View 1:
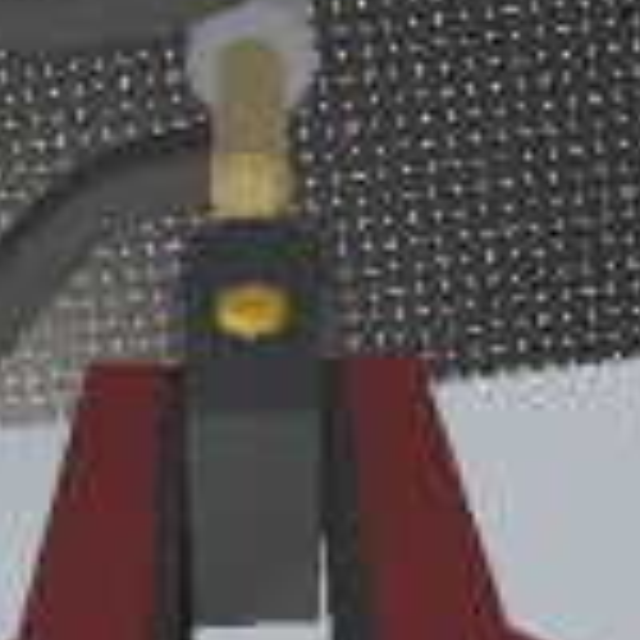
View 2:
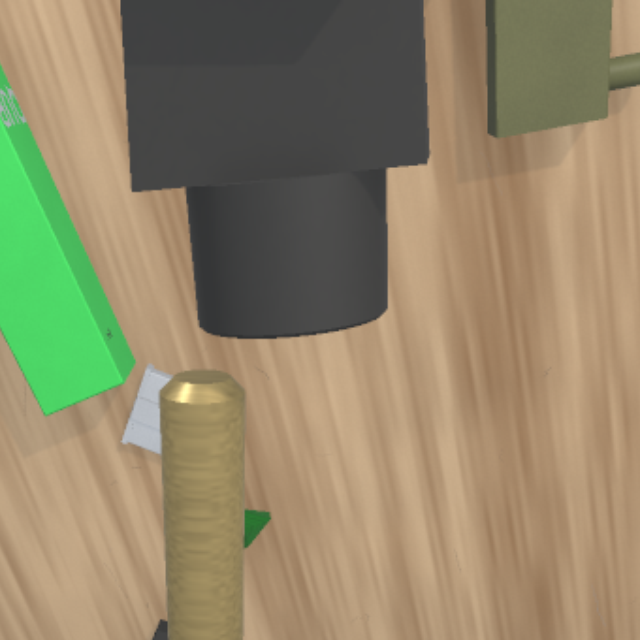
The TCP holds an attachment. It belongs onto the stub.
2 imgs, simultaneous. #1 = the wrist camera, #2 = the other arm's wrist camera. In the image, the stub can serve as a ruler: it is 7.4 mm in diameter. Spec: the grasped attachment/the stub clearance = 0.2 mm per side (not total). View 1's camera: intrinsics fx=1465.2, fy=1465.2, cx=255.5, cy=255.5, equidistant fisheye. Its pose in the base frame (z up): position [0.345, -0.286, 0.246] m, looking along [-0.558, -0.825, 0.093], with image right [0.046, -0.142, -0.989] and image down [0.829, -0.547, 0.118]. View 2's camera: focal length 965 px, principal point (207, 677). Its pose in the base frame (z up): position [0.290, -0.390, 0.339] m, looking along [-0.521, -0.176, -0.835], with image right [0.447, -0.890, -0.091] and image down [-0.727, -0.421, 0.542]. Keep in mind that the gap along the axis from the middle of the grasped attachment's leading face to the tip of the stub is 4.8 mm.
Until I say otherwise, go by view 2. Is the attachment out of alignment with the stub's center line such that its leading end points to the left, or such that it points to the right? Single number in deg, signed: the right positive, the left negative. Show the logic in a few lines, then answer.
Leading end at (292, 318)
20 mm back along its center line: (277, 19)
If it were straight, that would be at (302, 17)
The difference has a component of 24.9 px to the left
At about 14.35 px/mm, that's 24.9 / 14.35 = 1.7 mm
Its back end leans asin(1.7 / 20) = 5° that way, so its leading end points to the right
Final answer: 5
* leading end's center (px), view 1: (256, 291)
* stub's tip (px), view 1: (250, 194)
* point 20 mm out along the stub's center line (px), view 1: (250, 306)
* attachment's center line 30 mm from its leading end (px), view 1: (255, 465)
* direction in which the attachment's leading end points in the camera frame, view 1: [0.00, -0.40, 0.92]
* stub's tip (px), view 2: (202, 376)
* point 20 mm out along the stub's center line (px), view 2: (198, 100)
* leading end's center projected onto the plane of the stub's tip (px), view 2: (290, 379)
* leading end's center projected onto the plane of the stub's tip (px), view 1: (256, 265)
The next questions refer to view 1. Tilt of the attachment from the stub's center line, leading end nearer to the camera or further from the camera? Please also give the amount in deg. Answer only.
further, 5°
